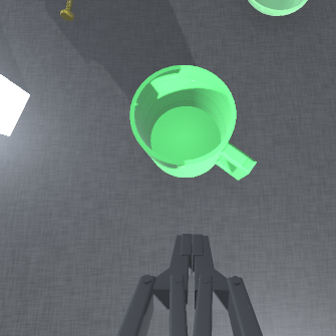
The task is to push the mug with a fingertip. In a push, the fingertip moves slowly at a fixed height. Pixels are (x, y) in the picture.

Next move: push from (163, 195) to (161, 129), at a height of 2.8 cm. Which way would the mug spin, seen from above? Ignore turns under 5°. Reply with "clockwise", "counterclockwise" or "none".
clockwise
